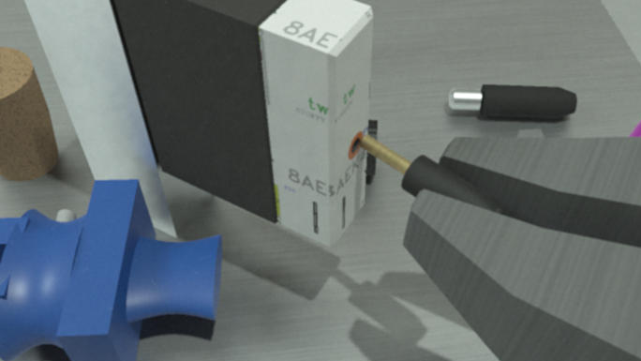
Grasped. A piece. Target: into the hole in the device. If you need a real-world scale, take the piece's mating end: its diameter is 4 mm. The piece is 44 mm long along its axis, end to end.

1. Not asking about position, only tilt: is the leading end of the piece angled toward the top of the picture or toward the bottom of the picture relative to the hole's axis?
Up
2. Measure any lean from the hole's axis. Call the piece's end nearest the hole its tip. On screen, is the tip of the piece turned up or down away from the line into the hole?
up
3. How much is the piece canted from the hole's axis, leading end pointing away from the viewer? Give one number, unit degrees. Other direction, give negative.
7.8
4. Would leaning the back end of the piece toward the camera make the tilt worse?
Yes
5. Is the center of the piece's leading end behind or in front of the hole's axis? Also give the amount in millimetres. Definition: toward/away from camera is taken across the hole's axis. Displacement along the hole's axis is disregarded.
2.8 mm behind
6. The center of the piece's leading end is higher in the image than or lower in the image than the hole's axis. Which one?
Higher
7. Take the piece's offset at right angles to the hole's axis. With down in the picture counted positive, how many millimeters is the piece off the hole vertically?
-2.1 mm
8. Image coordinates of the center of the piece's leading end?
[362, 140]
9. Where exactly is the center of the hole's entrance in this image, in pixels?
[355, 145]
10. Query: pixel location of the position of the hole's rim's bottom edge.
[352, 153]
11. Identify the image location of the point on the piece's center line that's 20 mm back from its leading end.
[419, 176]
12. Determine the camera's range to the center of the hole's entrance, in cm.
19.5 cm
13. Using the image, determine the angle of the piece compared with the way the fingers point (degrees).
14.4
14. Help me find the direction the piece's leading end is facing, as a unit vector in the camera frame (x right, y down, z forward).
[-0.76, -0.51, 0.39]
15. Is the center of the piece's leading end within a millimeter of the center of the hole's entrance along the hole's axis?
Yes
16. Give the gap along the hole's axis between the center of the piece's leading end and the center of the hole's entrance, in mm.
0.4
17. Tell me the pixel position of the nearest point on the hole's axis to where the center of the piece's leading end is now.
[356, 146]
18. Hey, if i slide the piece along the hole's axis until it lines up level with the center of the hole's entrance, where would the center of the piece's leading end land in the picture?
[361, 139]
